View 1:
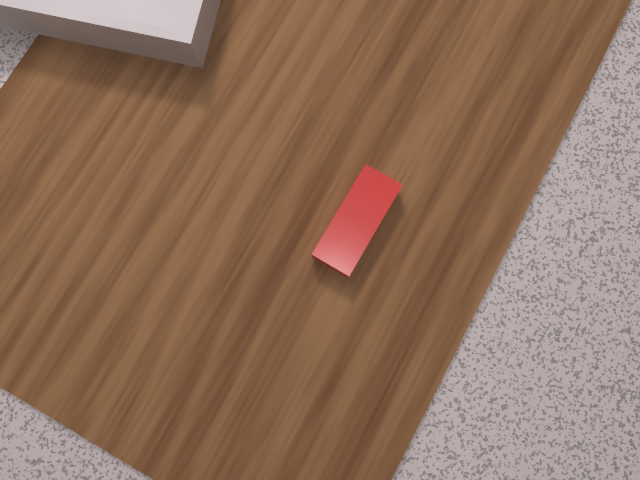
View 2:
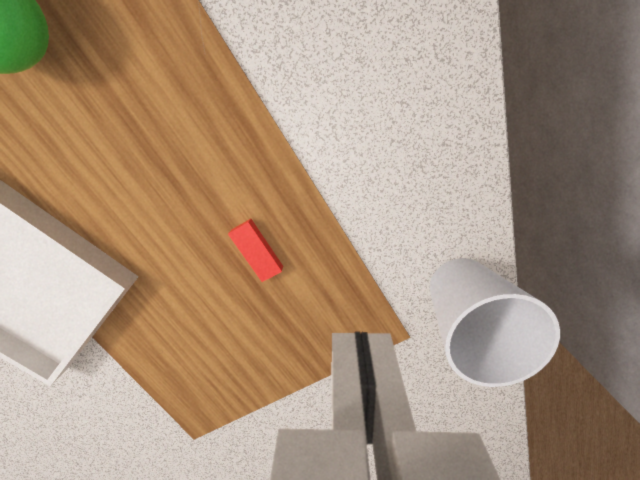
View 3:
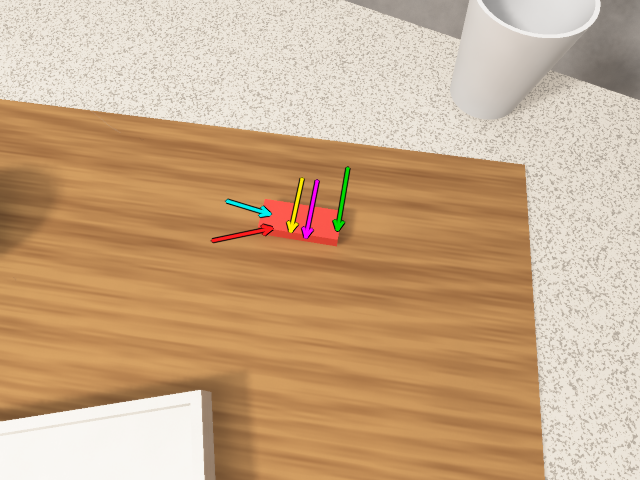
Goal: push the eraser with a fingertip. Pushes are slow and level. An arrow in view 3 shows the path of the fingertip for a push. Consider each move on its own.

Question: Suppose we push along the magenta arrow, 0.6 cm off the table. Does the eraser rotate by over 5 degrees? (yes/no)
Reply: yes

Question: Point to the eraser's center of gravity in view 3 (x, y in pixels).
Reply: (300, 222)

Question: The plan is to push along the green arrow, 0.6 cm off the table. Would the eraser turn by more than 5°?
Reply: Yes
